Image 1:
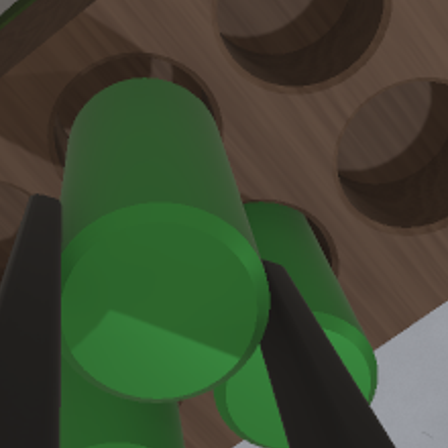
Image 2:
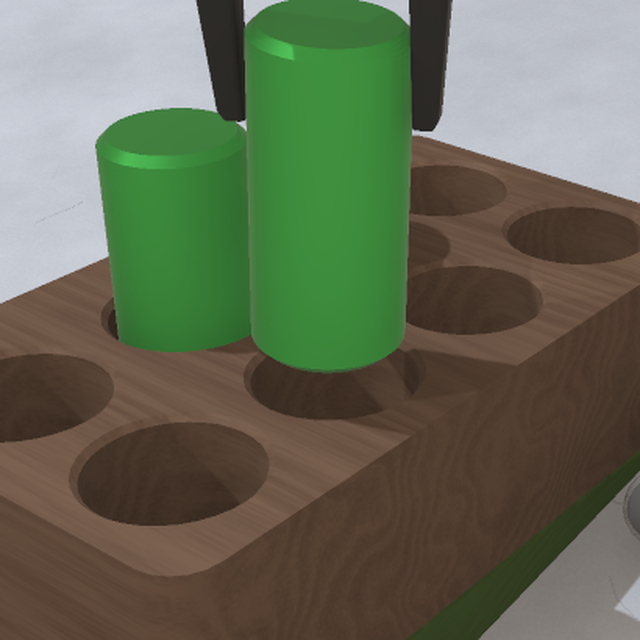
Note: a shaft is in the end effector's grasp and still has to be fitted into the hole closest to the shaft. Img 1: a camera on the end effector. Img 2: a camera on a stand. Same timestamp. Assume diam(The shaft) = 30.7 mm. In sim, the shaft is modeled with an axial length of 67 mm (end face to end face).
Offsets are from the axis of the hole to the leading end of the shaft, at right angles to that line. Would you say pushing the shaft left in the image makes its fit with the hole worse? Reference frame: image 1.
No

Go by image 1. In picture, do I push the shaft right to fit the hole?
No

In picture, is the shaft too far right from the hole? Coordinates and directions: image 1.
Yes

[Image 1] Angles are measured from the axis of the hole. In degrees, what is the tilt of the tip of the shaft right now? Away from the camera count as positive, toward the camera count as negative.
+3°

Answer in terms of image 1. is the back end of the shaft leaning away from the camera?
no

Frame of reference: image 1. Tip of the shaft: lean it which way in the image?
Left

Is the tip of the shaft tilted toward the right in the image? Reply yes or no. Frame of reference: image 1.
yes

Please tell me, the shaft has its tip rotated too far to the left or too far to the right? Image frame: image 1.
Too far to the right.
